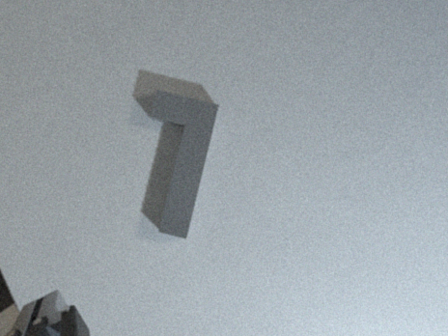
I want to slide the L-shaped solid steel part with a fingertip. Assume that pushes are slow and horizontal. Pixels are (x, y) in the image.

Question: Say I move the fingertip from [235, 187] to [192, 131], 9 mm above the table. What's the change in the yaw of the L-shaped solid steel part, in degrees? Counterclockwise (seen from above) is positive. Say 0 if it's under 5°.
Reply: 16
